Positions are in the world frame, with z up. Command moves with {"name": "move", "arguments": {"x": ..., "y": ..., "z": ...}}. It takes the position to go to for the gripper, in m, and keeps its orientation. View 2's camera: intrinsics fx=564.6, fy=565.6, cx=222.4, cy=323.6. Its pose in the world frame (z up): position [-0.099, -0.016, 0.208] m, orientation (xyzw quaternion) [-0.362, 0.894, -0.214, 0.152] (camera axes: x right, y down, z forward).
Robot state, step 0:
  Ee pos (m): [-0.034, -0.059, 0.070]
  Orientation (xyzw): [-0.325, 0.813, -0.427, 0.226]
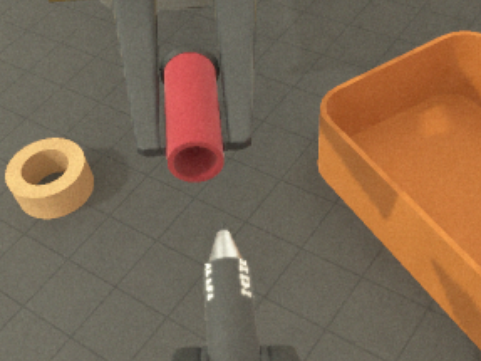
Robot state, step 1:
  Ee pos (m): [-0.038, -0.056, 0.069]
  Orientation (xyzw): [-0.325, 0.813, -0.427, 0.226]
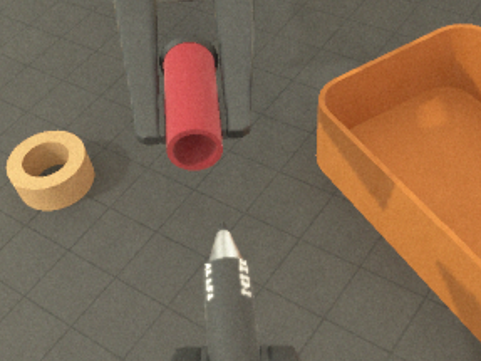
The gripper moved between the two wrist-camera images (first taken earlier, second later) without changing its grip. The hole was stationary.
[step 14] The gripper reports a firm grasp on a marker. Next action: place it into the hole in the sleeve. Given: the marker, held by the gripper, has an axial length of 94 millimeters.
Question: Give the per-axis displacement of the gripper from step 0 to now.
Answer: [-0.004, 0.003, -0.001]
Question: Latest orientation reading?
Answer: [-0.325, 0.813, -0.427, 0.226]
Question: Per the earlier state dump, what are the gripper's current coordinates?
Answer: [-0.038, -0.056, 0.069]
